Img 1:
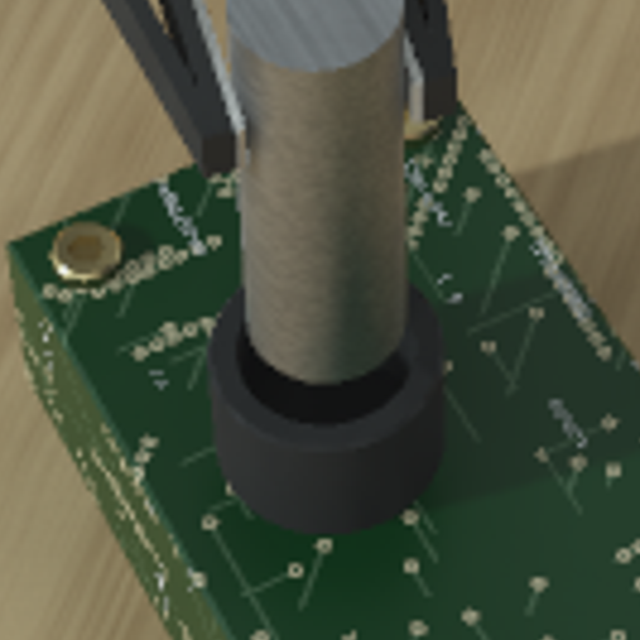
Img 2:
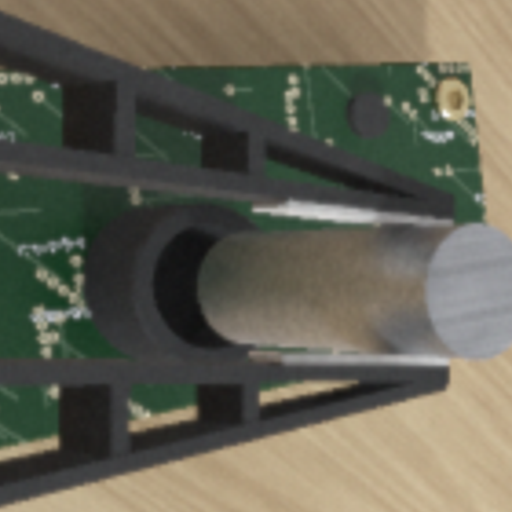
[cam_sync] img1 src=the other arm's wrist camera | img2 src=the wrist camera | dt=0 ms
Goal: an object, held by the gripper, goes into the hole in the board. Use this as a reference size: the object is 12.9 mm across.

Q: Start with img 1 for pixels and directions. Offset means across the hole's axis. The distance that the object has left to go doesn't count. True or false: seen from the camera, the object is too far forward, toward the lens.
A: True
